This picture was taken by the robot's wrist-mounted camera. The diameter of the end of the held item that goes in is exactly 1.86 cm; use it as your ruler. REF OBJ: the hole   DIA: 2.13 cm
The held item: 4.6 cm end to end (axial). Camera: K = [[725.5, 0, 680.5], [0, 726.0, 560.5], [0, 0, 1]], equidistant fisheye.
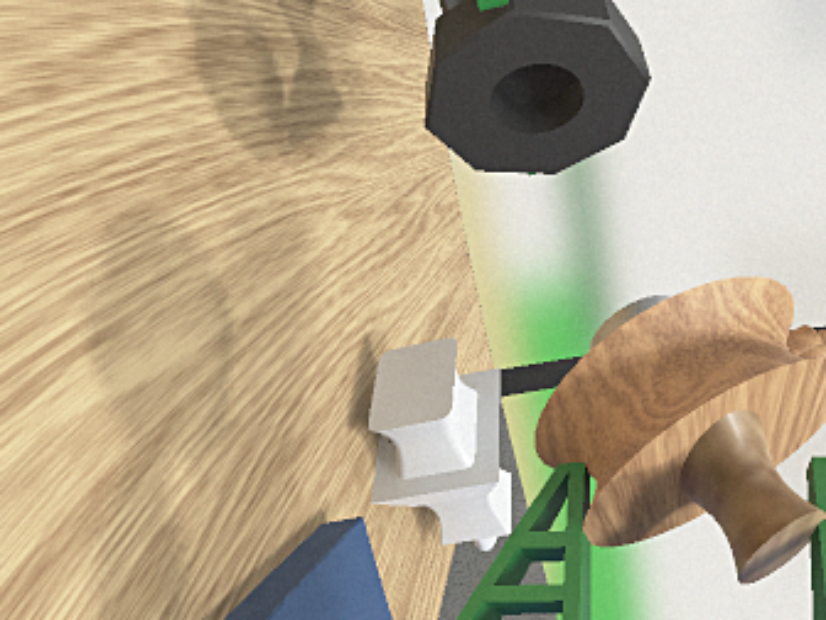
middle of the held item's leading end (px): [634, 331]
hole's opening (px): [537, 100]
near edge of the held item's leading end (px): [631, 302]
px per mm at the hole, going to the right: 4.5
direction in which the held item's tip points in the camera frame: [-0.51, -0.83, 0.20]
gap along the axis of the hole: 68.5 mm
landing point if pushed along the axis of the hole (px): [584, 87]
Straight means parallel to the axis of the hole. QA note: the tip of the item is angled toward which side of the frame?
Left
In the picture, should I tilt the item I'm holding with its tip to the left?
No
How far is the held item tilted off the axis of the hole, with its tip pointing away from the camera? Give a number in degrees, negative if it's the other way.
0
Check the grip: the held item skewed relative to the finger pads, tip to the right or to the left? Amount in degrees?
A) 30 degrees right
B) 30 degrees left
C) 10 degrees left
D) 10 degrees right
B
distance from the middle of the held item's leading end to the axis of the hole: 10.8 mm
